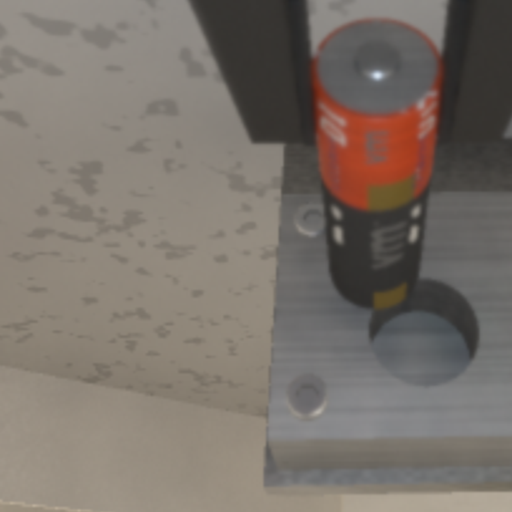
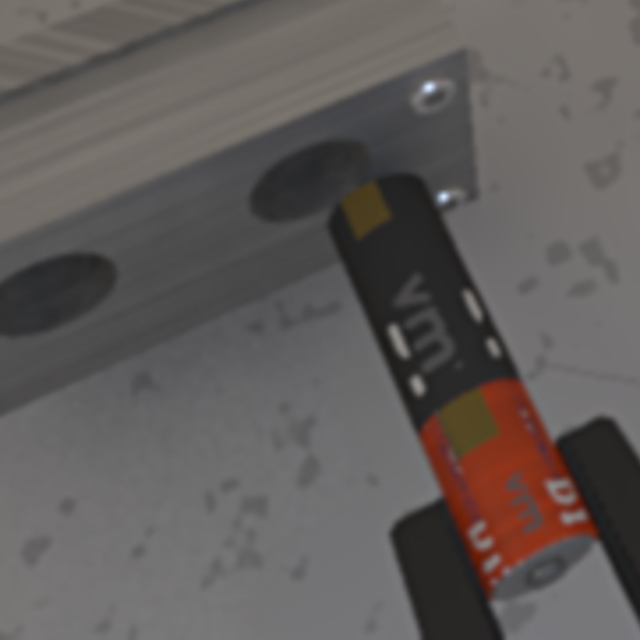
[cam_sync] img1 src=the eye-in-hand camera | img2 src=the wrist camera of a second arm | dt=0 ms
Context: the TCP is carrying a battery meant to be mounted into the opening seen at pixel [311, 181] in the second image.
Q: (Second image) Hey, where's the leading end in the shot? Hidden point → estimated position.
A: (376, 204)
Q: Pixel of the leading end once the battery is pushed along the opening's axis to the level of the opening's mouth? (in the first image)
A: (374, 270)
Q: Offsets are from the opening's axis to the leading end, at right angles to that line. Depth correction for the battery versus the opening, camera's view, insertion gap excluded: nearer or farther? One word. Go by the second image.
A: nearer
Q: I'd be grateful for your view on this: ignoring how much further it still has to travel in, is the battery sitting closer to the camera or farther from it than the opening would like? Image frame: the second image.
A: farther
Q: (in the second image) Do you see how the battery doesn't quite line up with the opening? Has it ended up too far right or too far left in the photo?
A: It's ended up too far right.
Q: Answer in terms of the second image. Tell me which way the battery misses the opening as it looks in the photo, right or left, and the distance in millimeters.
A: Right, 6.4 millimeters
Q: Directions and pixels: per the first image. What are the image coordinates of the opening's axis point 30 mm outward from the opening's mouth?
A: (437, 239)
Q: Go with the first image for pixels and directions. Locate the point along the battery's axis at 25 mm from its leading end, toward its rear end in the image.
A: (375, 184)
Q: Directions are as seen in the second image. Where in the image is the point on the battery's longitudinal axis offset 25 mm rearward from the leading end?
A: (452, 370)
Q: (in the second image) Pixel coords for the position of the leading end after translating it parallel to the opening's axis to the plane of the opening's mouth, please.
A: (371, 194)
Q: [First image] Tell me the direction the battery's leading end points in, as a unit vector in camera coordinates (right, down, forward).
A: [-0.01, 0.60, 0.80]
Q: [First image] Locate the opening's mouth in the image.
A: (424, 330)
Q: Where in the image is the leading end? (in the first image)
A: (374, 266)
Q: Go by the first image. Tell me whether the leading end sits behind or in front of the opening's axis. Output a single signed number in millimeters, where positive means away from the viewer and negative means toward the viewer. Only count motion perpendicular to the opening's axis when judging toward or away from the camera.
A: 8.9
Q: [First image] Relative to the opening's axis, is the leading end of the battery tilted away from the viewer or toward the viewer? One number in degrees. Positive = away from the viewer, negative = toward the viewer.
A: 0
